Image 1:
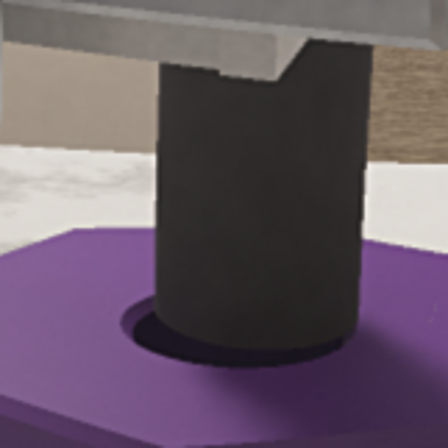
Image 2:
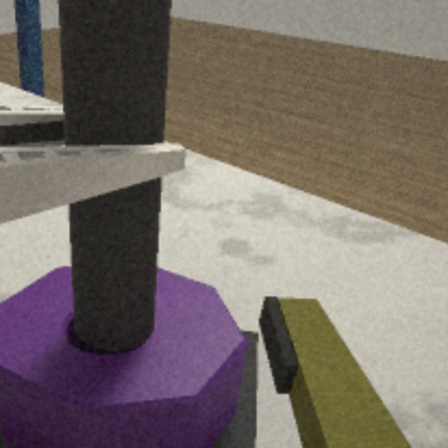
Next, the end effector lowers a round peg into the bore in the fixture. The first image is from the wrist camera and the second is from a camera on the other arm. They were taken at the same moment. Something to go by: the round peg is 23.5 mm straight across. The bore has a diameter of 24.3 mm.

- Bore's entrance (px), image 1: (237, 323)
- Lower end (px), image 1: (256, 309)
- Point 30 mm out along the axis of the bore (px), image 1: (240, 67)
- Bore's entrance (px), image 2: (107, 326)
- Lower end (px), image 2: (114, 324)
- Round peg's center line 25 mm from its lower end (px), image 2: (114, 251)
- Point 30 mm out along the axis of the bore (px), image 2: (107, 236)
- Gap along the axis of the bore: 2 mm
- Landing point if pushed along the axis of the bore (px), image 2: (114, 328)
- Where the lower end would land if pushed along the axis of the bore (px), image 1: (256, 321)

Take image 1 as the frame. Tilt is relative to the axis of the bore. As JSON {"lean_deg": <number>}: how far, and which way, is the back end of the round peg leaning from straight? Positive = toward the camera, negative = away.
{"lean_deg": 2}

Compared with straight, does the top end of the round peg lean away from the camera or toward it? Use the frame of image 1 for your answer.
toward

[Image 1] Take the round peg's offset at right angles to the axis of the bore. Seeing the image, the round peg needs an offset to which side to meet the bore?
The left

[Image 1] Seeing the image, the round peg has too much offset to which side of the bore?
The right

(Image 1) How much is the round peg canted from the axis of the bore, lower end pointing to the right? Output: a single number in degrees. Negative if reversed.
-1

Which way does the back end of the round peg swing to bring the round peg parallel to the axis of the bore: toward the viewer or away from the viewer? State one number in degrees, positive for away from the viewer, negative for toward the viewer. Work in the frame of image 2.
2
